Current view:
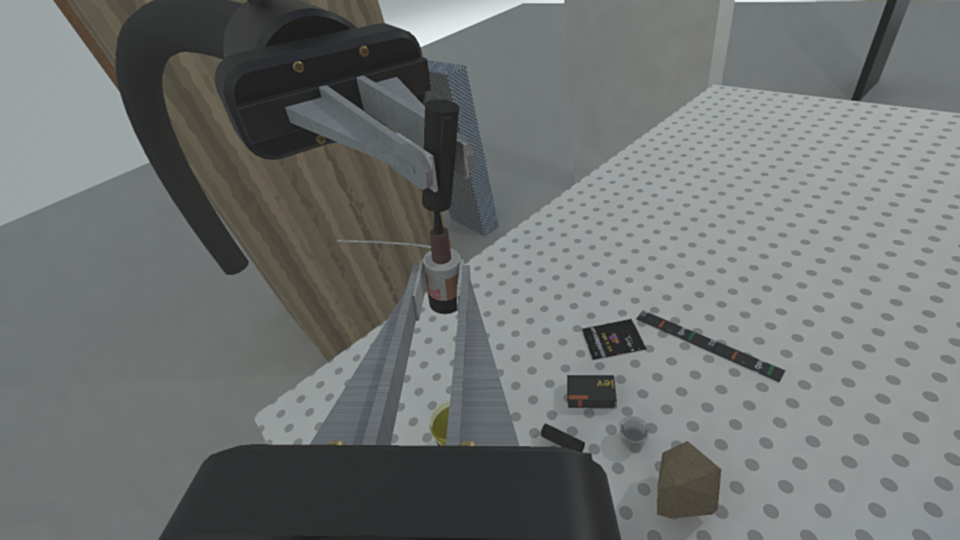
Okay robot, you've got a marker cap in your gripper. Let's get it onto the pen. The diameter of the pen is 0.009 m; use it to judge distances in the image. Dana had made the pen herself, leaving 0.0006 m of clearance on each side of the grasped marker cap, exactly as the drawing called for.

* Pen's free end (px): (436, 212)
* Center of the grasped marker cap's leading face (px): (436, 204)
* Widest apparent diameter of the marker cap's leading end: 29 px
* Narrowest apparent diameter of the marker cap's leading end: 16 px
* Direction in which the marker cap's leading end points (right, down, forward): [-0.11, 0.75, 0.65]
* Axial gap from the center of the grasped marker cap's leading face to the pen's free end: 5 mm
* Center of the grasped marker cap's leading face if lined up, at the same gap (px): (435, 202)
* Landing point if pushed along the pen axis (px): (437, 214)
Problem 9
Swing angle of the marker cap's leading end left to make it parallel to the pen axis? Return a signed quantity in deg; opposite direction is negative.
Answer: -8
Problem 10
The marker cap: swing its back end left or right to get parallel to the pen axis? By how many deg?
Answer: Left, 8 deg
